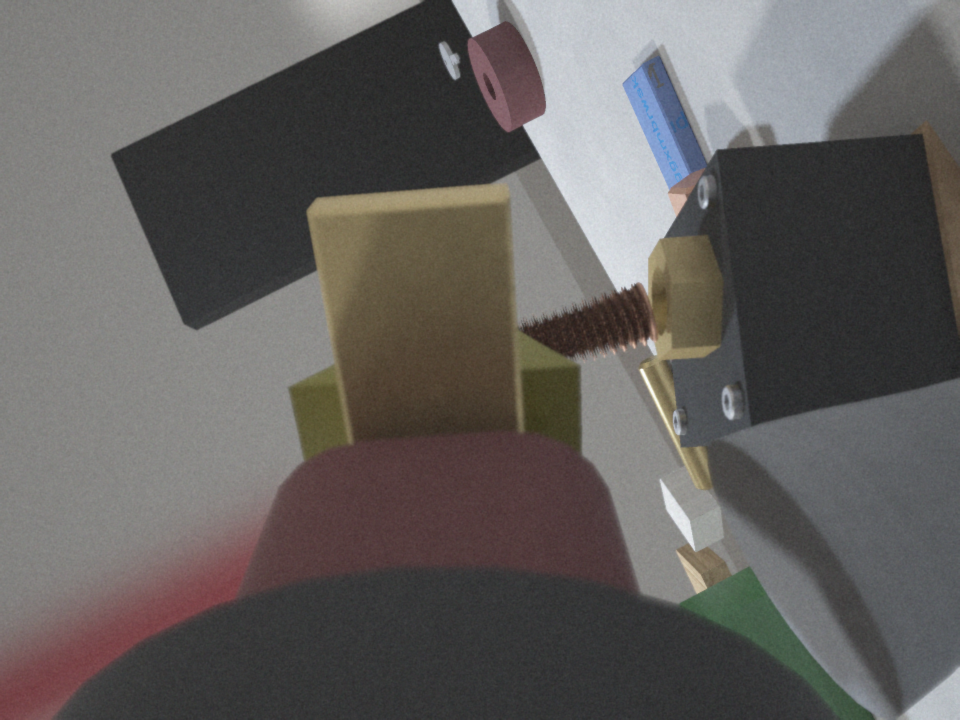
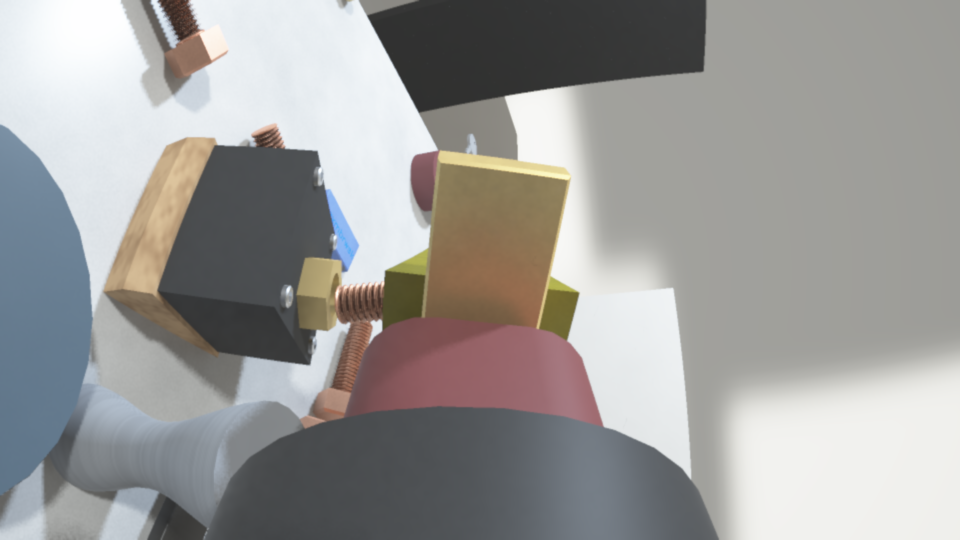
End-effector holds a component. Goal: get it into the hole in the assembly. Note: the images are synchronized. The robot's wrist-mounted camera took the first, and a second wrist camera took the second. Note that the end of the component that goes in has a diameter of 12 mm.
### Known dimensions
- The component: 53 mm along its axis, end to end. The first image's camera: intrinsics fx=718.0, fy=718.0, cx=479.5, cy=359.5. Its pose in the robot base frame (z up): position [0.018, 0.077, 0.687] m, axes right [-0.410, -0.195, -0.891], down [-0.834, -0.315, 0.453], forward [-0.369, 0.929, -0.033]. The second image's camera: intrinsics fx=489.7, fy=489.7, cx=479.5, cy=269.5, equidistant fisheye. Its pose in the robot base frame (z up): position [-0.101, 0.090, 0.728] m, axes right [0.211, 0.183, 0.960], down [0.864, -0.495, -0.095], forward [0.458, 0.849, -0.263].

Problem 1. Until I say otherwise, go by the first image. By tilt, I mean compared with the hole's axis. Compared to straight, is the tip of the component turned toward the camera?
Yes
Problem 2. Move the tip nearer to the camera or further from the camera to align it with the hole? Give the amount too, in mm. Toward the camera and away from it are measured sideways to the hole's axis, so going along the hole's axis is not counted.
Further, 4.9 mm
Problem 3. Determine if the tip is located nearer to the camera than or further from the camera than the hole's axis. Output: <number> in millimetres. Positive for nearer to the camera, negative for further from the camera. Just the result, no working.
4.9
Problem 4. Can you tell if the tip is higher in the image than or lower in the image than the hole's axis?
Lower
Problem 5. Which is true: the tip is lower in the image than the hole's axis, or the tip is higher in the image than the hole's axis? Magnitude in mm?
Lower, 1.8 mm
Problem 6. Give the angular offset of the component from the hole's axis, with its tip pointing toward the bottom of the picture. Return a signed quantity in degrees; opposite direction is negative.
-13
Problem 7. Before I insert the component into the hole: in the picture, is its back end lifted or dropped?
Dropped
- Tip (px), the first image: (649, 311)
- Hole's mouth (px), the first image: (659, 301)
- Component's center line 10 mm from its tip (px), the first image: (596, 326)
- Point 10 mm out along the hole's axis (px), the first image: (606, 304)
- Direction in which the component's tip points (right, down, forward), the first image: [0.95, -0.29, -0.12]
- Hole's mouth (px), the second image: (334, 294)
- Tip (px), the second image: (340, 305)
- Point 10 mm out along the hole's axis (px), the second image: (366, 298)
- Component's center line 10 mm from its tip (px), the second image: (372, 302)
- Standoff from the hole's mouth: 3.0 mm
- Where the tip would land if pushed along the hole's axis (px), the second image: (330, 303)
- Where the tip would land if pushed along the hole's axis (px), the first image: (665, 310)
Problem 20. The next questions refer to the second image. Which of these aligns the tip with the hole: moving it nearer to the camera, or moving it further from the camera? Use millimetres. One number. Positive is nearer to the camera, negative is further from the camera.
-4.4
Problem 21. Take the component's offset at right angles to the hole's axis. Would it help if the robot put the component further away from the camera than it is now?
Yes
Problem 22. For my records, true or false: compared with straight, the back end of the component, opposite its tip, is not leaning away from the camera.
True
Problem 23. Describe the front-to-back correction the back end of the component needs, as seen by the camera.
Leaning away from the camera
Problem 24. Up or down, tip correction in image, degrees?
Up 11°
